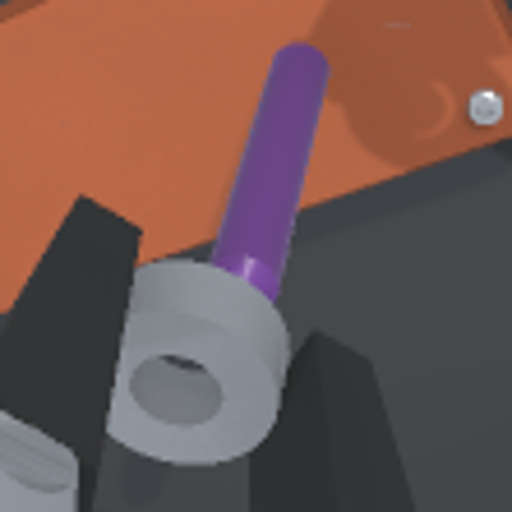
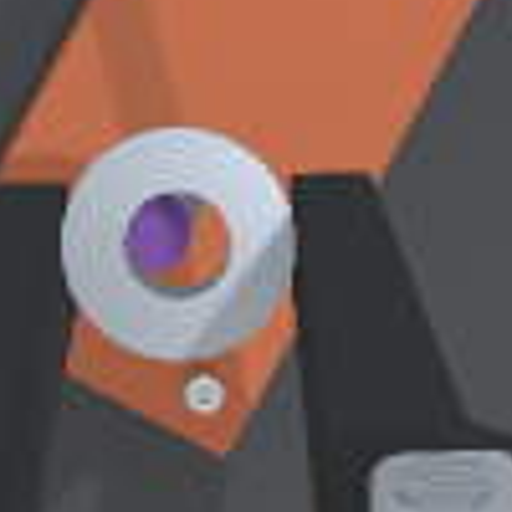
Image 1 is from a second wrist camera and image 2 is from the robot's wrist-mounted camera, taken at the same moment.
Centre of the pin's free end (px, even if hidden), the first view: (238,296)
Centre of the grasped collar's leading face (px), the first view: (192,337)
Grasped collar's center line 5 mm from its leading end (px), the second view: (178,242)
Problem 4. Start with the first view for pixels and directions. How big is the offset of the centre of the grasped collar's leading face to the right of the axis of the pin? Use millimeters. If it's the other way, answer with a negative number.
-3
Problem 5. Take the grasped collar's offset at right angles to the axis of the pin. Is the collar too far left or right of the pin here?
left
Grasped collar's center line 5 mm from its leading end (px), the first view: (179,377)
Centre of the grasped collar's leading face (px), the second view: (181,236)
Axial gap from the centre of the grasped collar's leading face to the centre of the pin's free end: 7 mm
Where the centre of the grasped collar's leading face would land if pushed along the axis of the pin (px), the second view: (185,228)
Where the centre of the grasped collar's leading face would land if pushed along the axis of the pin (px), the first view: (208,282)
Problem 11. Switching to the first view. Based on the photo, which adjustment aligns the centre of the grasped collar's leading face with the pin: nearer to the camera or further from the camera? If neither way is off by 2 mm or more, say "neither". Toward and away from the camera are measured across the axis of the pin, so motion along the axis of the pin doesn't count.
neither
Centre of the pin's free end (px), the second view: (149,233)
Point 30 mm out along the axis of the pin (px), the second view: (118,277)
